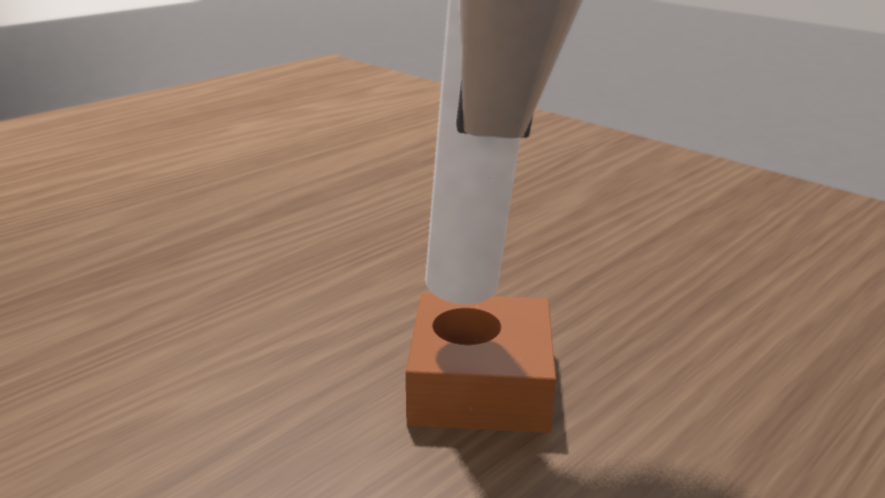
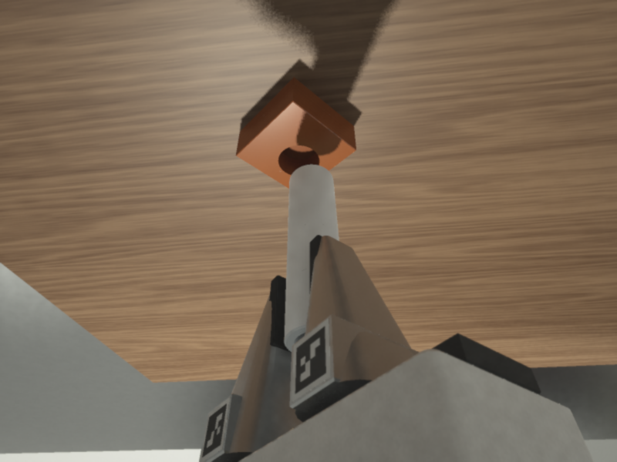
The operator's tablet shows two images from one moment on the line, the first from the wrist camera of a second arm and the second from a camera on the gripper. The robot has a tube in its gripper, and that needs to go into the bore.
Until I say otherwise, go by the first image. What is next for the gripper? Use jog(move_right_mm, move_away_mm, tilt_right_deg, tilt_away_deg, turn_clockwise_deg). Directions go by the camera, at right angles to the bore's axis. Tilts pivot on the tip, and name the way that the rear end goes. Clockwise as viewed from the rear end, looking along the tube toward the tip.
jog(1.8, 7.9, -4, 7, 0)
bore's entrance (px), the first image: (466, 325)
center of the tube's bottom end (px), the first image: (461, 281)
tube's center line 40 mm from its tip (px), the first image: (475, 159)
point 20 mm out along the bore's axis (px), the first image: (468, 269)
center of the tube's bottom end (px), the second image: (311, 182)
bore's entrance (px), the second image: (298, 161)
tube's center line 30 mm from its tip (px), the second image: (312, 225)
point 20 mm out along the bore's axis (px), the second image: (298, 189)
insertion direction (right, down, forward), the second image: [0.00, -0.78, 0.62]
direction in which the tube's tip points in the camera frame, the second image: [-0.02, -0.69, 0.73]
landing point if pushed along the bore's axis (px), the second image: (311, 154)
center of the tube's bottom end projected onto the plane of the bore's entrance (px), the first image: (460, 339)
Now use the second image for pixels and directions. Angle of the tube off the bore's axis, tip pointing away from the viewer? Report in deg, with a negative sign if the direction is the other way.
8
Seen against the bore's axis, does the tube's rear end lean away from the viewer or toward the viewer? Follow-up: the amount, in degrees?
toward, 8 degrees
